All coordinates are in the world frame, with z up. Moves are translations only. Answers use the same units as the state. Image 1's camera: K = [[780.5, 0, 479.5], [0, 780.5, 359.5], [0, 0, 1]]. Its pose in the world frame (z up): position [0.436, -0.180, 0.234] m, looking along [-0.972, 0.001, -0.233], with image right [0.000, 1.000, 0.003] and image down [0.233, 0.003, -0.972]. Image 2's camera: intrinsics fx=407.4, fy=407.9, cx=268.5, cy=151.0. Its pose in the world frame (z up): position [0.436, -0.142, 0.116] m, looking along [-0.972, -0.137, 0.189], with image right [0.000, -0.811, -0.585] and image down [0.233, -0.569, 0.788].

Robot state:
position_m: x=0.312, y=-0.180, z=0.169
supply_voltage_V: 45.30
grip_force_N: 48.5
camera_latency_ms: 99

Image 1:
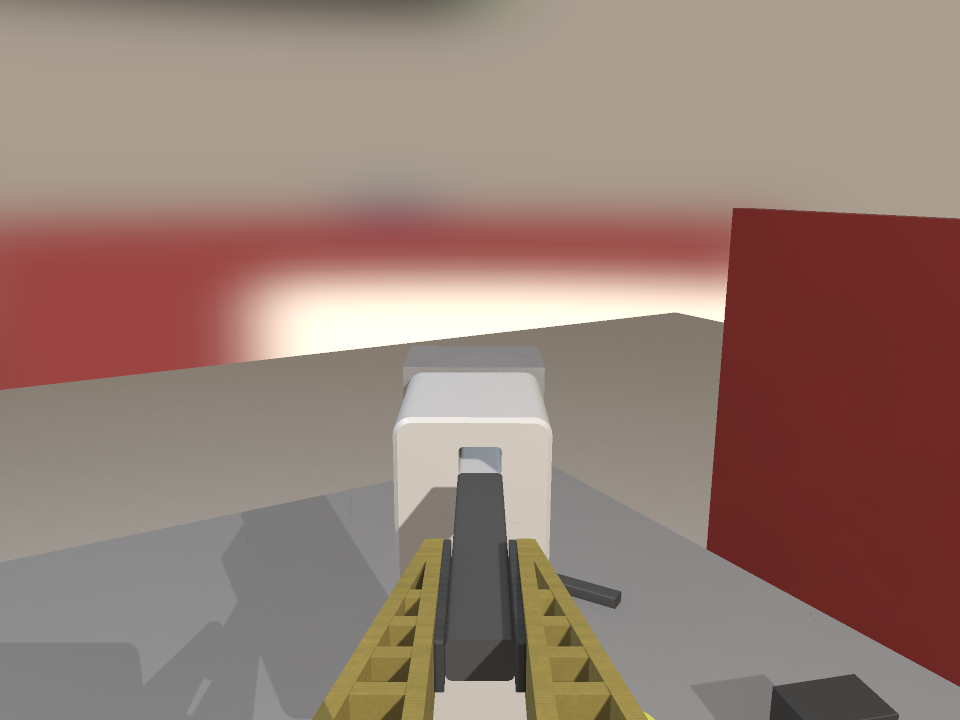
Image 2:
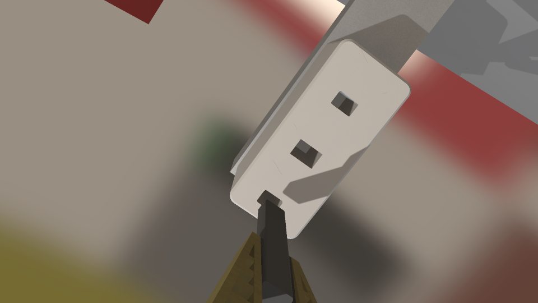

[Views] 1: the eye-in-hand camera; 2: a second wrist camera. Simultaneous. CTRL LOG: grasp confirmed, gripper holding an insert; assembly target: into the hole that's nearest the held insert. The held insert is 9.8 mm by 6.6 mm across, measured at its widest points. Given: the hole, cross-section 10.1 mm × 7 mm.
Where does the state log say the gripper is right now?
x=0.312, y=-0.180, z=0.169
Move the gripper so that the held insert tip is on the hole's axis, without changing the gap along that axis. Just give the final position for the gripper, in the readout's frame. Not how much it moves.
x=0.312, y=-0.180, z=0.170
